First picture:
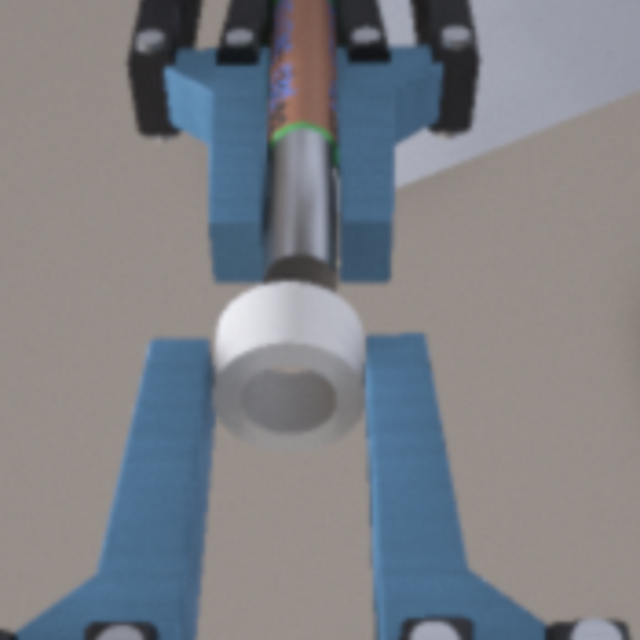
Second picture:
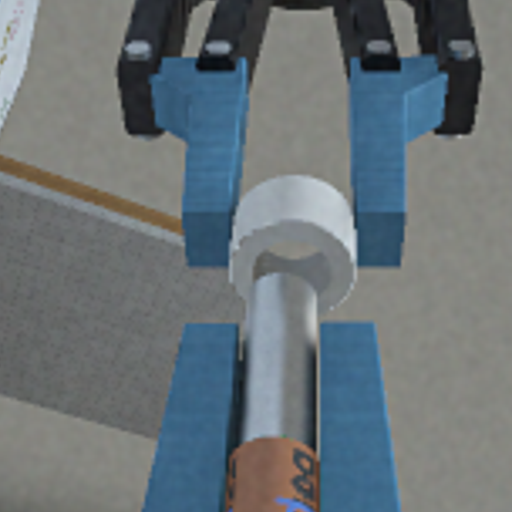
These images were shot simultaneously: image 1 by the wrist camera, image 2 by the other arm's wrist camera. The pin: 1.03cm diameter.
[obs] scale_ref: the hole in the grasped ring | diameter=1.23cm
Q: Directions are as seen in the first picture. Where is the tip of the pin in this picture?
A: (300, 284)

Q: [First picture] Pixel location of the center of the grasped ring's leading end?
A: (290, 339)

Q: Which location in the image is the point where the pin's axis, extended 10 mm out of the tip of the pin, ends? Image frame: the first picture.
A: (299, 333)

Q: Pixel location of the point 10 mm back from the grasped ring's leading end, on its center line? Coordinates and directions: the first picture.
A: (289, 391)

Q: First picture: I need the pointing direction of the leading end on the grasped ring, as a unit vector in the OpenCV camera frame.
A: [0.01, -0.79, 0.62]

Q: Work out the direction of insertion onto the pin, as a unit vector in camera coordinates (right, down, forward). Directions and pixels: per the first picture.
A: [0.01, -0.79, 0.62]

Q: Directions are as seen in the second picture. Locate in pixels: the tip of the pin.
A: (281, 300)

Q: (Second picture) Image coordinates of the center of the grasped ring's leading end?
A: (292, 273)

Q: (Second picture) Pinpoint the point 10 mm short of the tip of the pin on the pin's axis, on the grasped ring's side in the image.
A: (283, 258)

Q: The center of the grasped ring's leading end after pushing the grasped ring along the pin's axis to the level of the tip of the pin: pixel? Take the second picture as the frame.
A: (291, 311)

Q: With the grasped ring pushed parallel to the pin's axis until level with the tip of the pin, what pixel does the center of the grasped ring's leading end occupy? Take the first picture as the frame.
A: (291, 296)

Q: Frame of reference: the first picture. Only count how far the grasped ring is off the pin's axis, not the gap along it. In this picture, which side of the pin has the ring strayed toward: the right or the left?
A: It has strayed toward the left.

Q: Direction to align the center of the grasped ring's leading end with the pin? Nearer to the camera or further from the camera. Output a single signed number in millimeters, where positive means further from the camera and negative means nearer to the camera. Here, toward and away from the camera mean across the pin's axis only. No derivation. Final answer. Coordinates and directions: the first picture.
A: -2.1

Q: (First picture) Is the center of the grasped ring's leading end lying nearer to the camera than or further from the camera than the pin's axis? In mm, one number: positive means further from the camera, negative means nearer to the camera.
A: 2.1

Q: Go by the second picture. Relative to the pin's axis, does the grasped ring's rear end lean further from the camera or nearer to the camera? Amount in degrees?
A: 0°
